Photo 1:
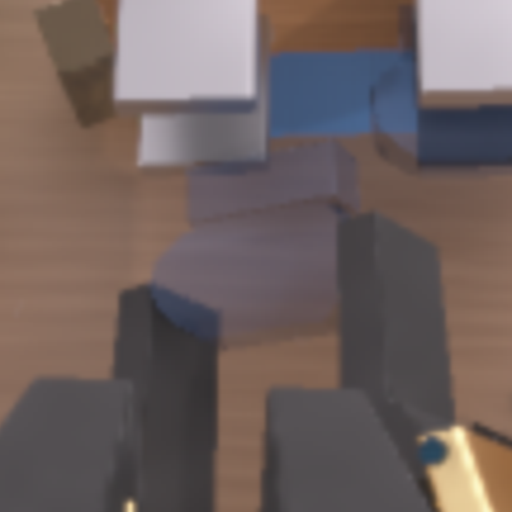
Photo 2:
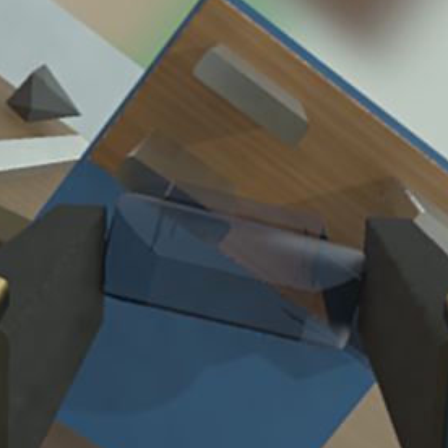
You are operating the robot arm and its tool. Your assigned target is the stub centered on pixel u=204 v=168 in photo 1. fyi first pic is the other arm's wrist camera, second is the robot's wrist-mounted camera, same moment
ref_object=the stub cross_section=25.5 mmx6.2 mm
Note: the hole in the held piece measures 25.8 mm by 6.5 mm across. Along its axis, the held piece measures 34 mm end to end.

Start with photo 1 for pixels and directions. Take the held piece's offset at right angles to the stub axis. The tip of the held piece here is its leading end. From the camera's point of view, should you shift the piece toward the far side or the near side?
The far side
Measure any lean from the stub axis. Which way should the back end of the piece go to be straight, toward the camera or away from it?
Toward the camera, by 2°.
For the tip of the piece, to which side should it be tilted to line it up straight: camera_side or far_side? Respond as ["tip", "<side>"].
["tip", "far_side"]
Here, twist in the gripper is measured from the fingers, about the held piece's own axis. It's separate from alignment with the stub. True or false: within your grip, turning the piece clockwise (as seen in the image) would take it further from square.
True
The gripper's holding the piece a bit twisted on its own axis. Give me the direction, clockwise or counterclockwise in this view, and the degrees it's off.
Clockwise, 11°
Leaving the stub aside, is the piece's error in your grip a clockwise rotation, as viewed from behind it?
Yes
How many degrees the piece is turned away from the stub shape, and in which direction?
22° counterclockwise
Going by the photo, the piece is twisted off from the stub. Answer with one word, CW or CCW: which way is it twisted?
CCW
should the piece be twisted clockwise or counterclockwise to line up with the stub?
clockwise
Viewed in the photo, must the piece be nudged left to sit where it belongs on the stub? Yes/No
Yes
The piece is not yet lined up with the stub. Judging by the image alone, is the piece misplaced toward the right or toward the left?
Toward the right
